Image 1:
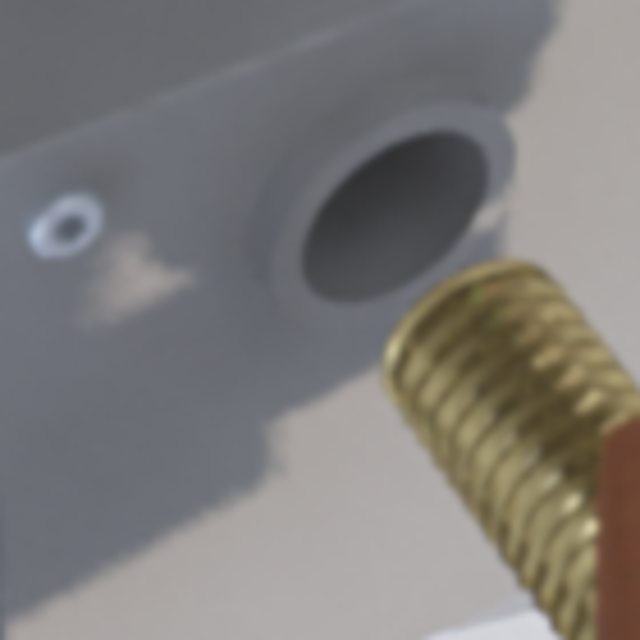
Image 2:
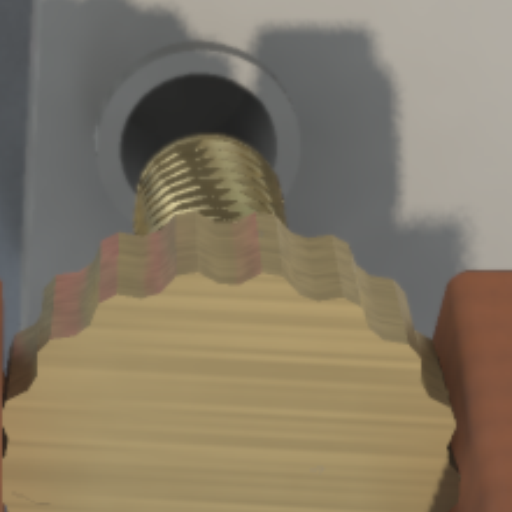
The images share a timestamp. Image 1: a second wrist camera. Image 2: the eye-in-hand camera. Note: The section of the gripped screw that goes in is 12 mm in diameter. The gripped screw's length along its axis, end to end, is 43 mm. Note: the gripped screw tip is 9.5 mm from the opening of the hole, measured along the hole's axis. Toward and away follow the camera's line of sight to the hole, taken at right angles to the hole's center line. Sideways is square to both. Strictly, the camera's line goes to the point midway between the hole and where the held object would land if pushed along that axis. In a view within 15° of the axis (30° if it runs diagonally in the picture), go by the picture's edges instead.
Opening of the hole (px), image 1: (396, 218)
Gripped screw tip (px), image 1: (468, 333)
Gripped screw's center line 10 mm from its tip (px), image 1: (555, 450)
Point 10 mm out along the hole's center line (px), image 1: (490, 328)
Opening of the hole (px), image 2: (198, 148)
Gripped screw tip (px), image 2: (208, 200)
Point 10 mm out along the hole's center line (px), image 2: (208, 187)
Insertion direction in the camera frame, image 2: [0.00, -0.27, 0.96]
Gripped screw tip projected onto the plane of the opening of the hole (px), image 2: (198, 162)
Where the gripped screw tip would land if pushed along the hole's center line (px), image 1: (378, 227)
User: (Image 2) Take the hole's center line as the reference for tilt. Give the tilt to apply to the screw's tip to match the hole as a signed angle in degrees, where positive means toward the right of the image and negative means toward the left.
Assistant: -4.3°
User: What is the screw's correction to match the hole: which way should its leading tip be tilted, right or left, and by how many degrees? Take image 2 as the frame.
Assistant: Left, 4.3 degrees
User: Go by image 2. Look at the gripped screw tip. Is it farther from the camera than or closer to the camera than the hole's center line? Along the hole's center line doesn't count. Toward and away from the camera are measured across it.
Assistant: Farther
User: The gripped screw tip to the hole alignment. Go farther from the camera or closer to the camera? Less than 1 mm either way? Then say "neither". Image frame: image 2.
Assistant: Closer
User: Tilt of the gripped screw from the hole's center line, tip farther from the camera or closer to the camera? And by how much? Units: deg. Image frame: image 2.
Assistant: 3.9 degrees closer
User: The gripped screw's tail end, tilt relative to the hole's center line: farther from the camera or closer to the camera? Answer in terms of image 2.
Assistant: Farther
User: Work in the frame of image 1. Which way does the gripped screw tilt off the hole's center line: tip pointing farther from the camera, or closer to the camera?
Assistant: Farther
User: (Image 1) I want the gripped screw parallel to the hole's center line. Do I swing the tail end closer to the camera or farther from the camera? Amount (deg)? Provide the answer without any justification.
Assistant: 4.9 degrees farther
